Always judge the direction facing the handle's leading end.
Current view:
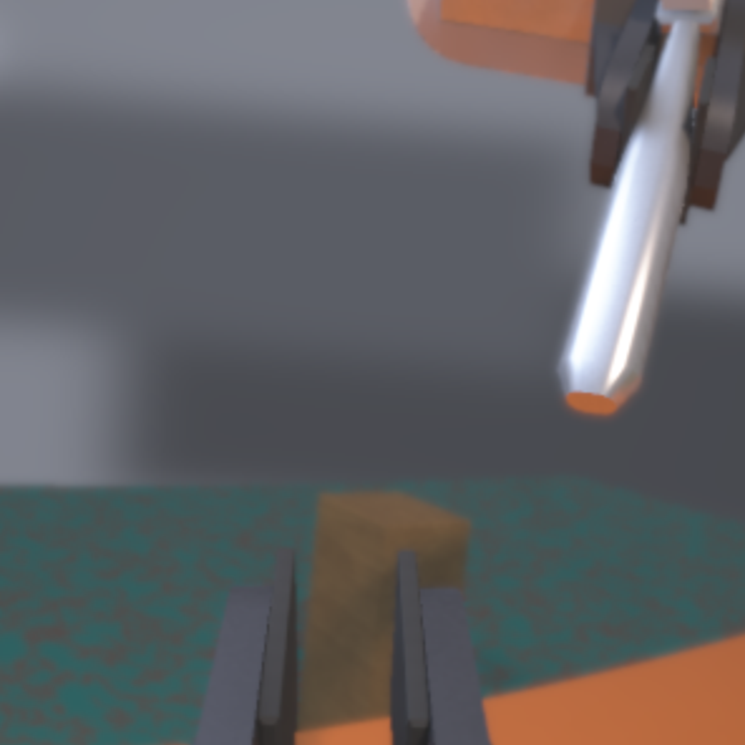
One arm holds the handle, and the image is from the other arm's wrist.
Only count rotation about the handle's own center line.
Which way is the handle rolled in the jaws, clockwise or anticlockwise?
Anticlockwise
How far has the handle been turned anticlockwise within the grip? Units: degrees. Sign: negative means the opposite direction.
13
